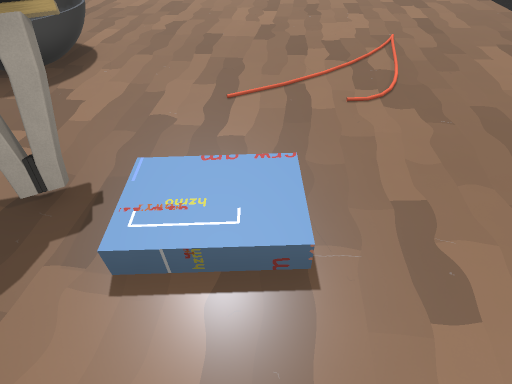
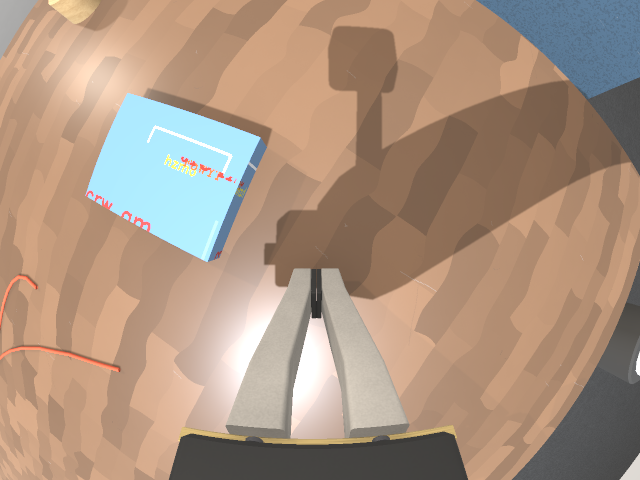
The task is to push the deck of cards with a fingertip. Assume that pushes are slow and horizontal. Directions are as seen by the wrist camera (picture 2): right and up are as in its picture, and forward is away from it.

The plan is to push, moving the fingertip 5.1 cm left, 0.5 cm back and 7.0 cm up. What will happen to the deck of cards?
It slides, and turns counterclockwise by about 20° (seen from above).
